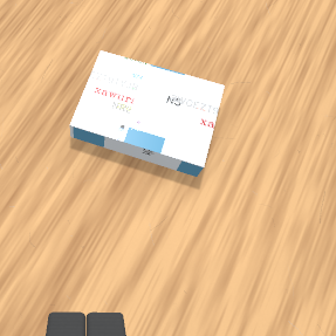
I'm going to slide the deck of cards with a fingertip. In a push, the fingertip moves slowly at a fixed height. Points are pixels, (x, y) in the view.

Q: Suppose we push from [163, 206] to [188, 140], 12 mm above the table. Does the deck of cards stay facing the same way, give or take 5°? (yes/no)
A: no

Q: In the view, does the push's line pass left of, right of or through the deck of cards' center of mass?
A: Right of it

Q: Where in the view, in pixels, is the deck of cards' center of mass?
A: [146, 111]

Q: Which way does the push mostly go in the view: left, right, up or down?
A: up
